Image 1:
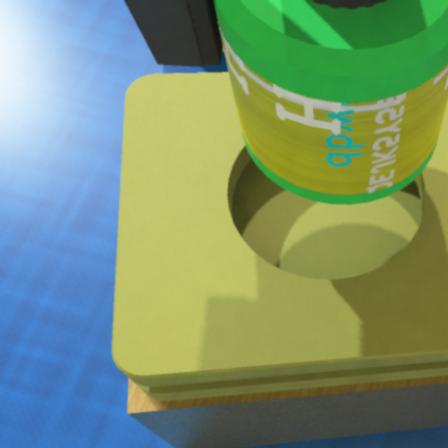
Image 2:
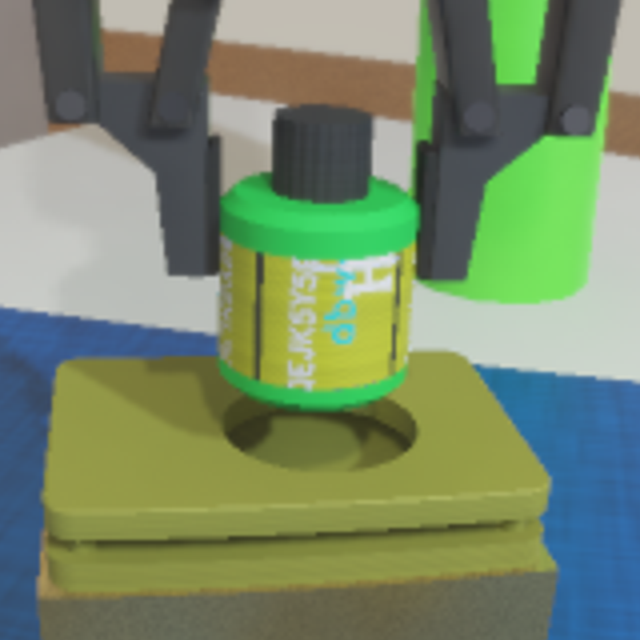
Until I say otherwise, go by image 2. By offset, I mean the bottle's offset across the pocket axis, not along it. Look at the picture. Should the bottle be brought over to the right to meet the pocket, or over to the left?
right

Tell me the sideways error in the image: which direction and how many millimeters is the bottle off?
Left, 1.6 mm

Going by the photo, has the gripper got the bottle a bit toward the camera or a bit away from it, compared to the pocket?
A bit toward the camera, 4.9 mm.

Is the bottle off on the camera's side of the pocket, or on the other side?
the camera's side
